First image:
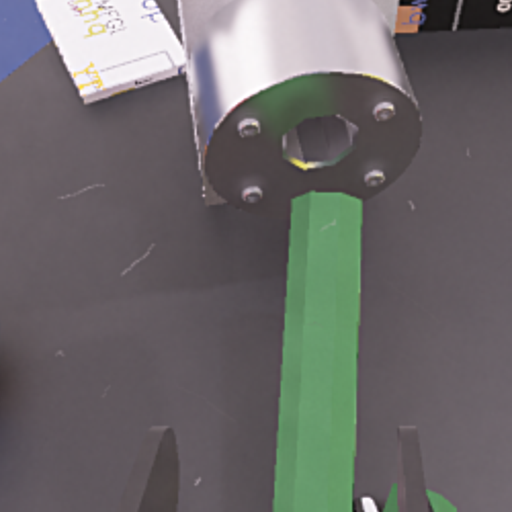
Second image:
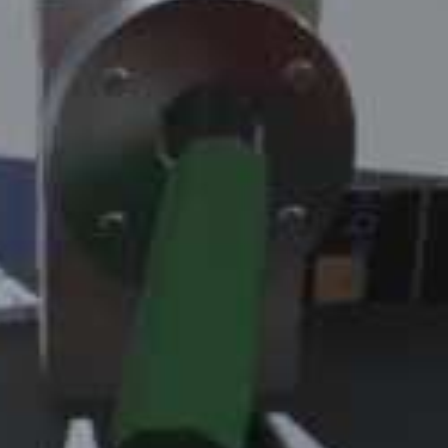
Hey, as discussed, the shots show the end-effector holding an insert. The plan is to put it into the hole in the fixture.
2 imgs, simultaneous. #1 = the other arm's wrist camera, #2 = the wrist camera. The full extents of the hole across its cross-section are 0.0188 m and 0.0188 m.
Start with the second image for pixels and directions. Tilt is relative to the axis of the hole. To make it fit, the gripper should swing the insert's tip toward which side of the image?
Left
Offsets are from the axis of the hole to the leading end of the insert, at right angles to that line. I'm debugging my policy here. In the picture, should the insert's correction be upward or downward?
Upward
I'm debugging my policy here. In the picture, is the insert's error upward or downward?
Downward
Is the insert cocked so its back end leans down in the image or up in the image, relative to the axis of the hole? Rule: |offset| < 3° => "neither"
Down
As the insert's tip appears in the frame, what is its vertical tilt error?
Tip tilted up
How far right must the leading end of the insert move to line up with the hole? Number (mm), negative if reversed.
+0.5
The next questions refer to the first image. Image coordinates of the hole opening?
(319, 142)
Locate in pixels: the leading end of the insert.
(327, 204)
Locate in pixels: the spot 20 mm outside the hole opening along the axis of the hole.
(335, 200)
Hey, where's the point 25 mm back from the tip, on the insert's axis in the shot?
(323, 295)
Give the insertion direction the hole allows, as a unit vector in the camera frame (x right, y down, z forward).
[-0.20, -0.80, 0.56]
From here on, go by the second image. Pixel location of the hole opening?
(210, 131)
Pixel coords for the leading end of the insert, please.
(219, 183)
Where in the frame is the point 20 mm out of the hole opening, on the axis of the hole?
(228, 147)
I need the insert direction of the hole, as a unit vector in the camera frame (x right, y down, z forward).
[-0.01, -0.37, 0.93]
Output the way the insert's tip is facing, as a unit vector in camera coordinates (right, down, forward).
[0.21, -0.61, 0.77]
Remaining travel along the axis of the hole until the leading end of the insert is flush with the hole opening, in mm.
15.7 mm
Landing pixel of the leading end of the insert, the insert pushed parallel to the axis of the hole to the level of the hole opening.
(205, 169)
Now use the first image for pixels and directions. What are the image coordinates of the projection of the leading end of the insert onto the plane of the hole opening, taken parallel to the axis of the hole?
(316, 160)
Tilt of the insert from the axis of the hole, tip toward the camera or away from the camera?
Toward
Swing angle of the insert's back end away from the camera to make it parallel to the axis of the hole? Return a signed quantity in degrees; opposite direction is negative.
-14
